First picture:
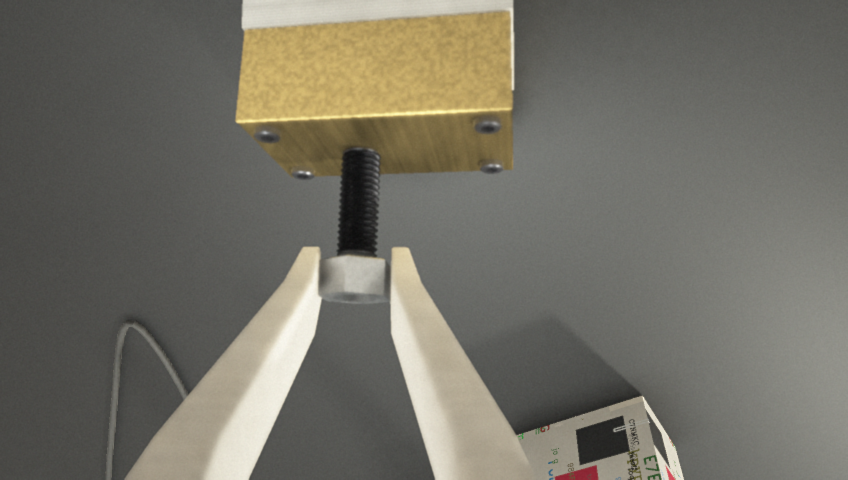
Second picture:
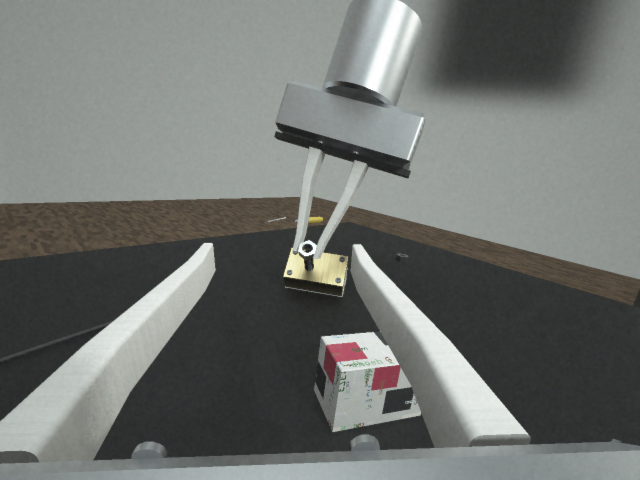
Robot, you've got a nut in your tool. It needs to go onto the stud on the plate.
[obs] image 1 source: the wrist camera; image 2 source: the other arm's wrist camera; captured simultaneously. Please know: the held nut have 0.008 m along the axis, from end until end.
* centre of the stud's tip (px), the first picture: (356, 257)
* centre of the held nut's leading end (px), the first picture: (356, 263)
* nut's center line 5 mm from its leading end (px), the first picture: (355, 283)
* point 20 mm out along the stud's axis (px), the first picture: (352, 340)
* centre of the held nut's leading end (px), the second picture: (308, 252)
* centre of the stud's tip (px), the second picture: (308, 253)
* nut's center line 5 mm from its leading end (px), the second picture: (307, 250)
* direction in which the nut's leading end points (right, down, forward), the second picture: [0.02, 0.57, 0.82]
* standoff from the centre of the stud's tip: 1.5 mm
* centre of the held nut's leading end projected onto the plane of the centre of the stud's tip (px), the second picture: (308, 253)
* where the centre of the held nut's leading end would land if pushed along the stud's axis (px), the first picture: (356, 257)
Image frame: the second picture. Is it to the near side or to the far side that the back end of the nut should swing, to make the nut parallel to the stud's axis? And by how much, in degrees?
0°
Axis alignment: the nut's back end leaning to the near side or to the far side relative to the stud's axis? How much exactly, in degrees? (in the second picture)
0°
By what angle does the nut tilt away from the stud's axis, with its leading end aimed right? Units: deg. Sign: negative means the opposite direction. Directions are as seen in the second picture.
0
